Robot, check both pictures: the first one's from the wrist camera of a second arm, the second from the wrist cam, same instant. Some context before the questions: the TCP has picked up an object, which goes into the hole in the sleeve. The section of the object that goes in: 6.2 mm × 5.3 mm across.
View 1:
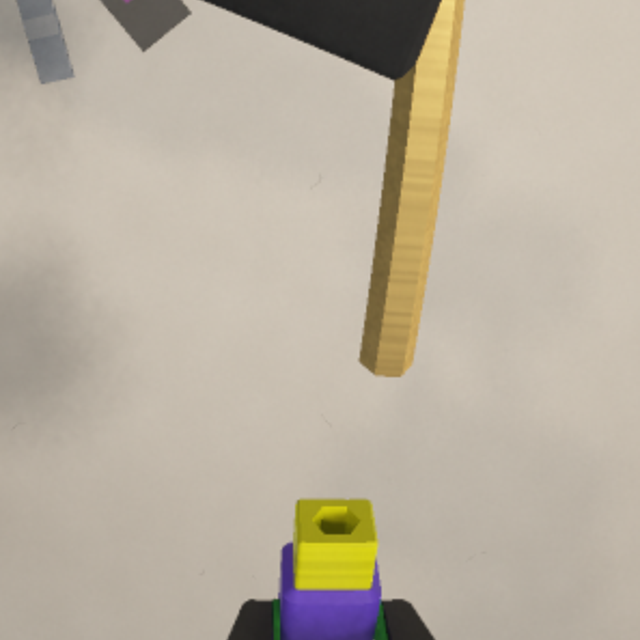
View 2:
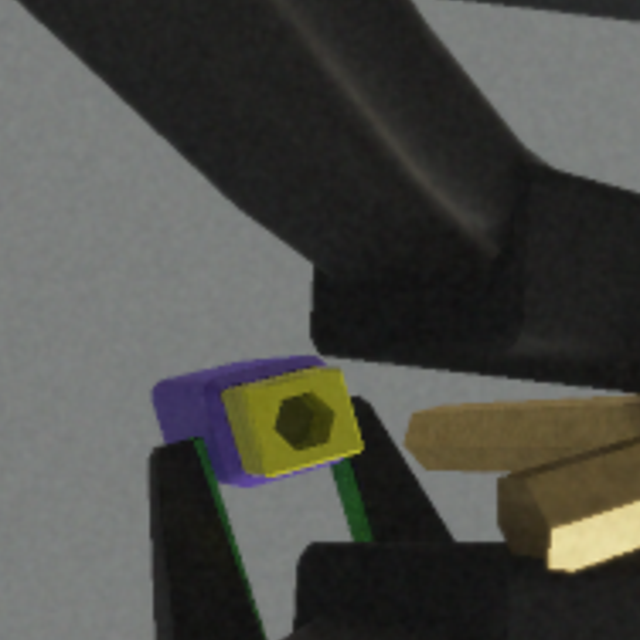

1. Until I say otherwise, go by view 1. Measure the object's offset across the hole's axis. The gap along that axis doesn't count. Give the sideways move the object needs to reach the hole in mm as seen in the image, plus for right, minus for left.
-4 mm
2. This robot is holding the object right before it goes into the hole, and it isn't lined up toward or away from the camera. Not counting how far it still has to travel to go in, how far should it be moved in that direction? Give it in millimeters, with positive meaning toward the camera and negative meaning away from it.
-2 mm
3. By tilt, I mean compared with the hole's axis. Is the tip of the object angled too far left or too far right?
Too far left
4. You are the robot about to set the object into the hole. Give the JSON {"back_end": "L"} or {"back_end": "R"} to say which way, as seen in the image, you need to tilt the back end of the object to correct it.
{"back_end": "L"}
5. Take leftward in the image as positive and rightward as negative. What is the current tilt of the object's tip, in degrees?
2°
